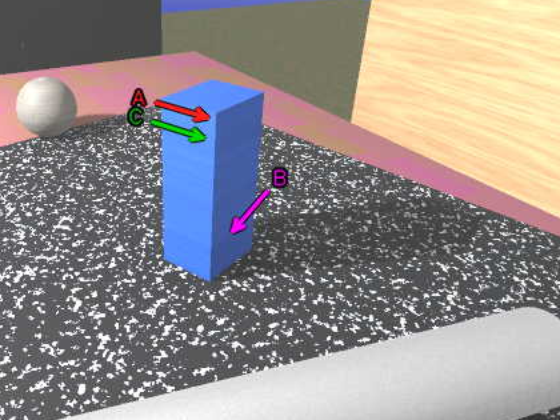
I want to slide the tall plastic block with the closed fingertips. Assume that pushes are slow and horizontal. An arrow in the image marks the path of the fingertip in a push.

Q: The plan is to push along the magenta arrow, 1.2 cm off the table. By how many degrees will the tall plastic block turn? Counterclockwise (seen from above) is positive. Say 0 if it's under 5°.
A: -26
